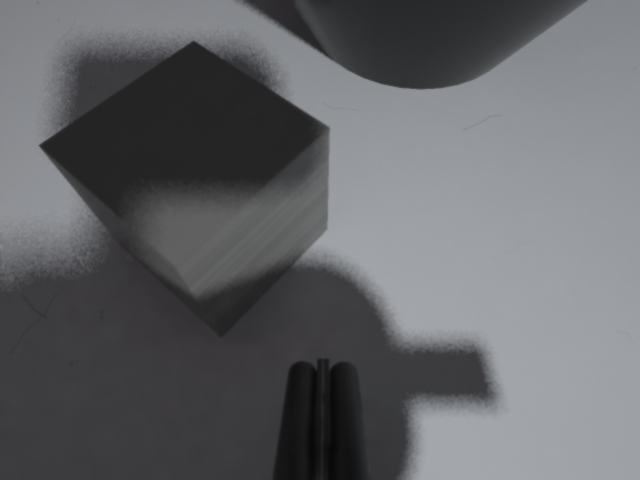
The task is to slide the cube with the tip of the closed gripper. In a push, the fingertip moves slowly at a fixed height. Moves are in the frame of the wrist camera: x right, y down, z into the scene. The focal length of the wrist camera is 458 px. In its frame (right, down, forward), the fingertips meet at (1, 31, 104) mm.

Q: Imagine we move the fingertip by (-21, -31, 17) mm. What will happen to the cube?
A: It slides along with almost no turn.
